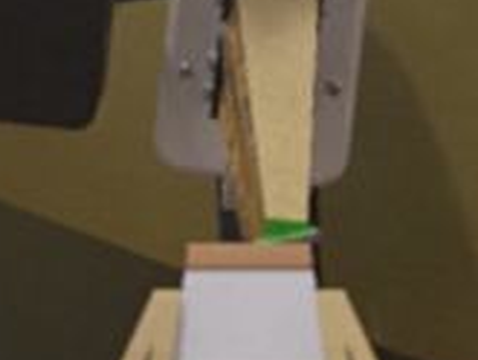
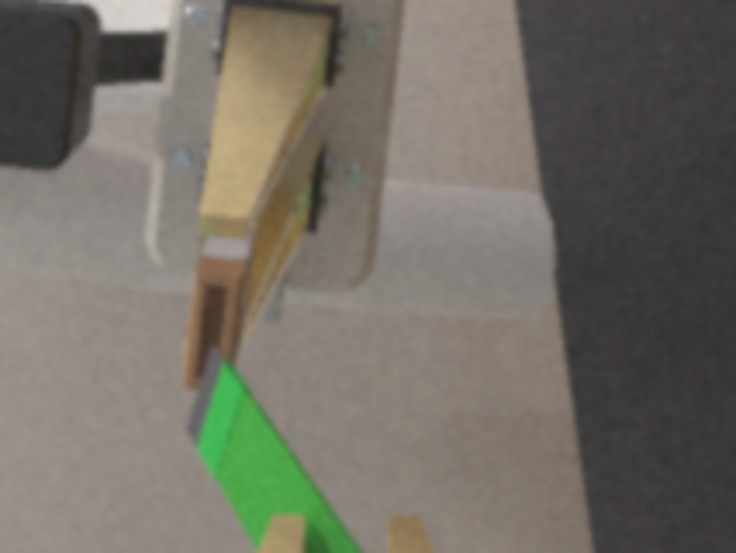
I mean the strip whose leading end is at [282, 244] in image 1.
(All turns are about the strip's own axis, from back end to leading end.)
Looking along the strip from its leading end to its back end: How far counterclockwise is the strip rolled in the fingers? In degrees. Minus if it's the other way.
19

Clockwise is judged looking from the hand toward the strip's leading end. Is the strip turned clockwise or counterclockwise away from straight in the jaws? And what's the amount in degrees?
19° clockwise

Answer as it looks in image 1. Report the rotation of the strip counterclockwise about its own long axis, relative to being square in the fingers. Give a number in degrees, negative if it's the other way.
19
